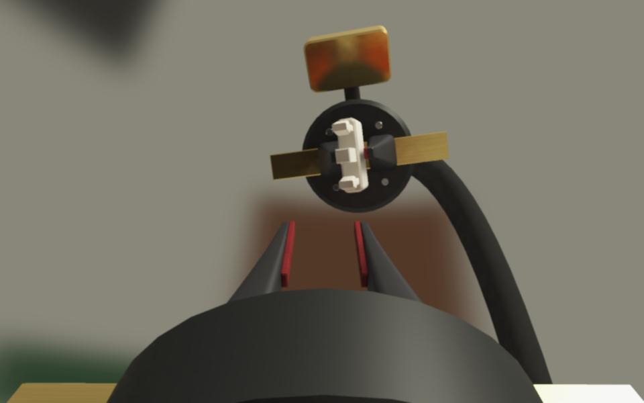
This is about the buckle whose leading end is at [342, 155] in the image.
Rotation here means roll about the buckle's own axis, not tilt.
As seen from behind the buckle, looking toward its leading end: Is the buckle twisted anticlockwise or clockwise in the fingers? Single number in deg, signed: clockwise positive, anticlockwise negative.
0.0

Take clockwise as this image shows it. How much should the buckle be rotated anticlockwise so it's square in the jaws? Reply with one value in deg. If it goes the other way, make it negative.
0.0

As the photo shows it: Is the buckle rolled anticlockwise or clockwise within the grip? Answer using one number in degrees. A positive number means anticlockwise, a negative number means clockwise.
0.0
